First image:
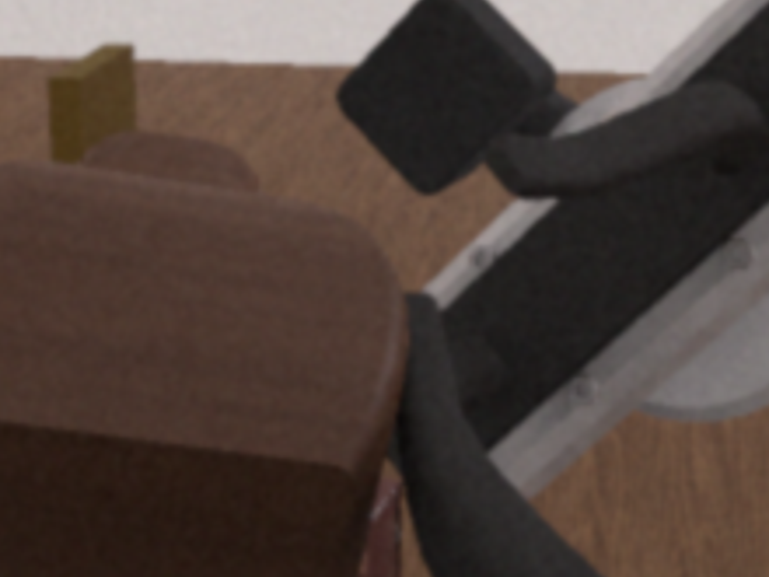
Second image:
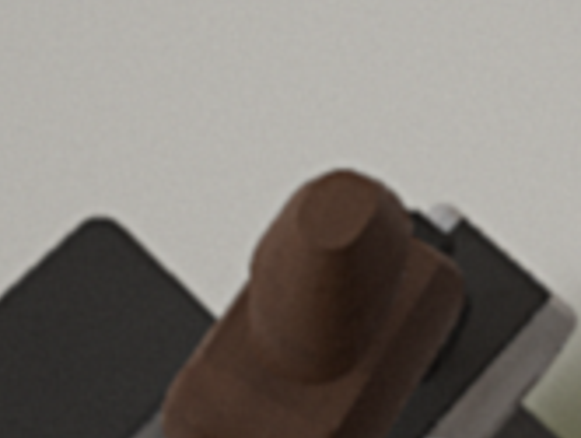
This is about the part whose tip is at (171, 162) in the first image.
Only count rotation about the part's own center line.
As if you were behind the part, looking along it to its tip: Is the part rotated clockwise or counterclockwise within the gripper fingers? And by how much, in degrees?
clockwise, 12°
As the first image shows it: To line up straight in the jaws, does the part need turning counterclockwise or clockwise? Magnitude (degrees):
counterclockwise, 12°
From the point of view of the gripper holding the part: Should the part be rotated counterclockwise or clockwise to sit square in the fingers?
counterclockwise
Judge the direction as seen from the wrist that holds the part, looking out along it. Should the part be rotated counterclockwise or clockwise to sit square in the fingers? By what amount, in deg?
counterclockwise, 12°
